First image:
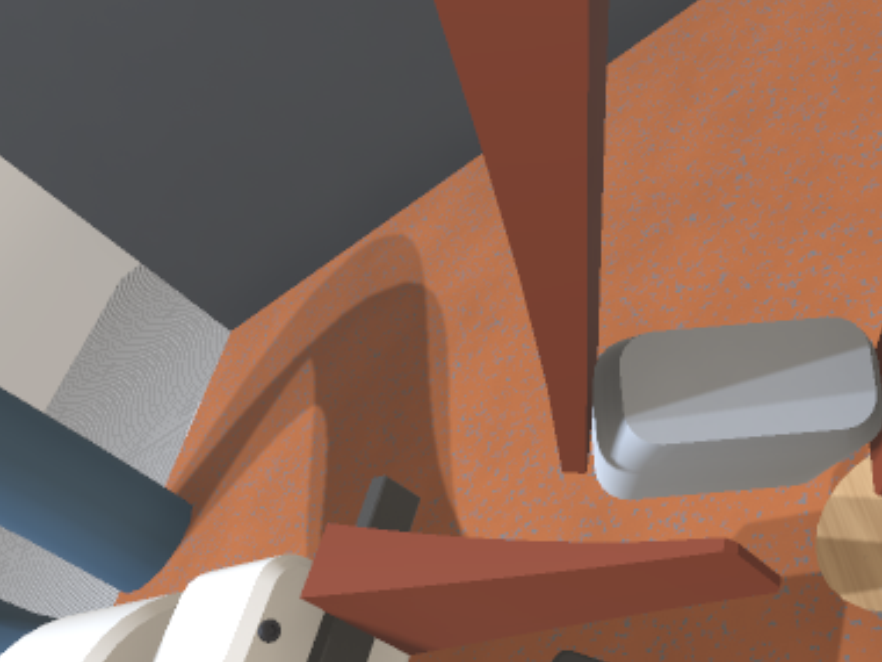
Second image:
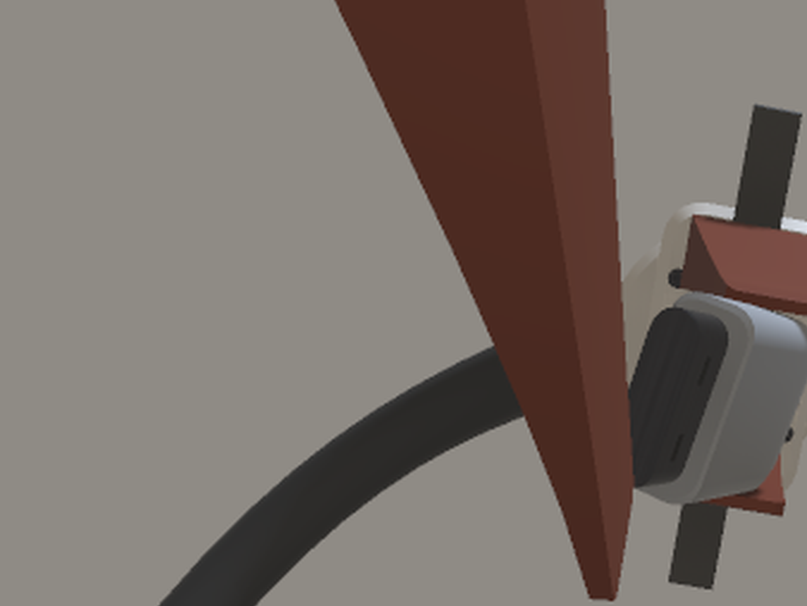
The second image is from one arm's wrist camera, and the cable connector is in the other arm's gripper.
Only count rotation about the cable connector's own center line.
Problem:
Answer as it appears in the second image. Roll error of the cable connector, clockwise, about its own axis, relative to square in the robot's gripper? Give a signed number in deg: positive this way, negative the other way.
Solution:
+10
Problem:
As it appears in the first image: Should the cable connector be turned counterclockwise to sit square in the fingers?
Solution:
No
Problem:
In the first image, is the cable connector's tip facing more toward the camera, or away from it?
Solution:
Away
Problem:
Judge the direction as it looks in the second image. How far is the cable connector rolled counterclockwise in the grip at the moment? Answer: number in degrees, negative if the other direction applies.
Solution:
-10
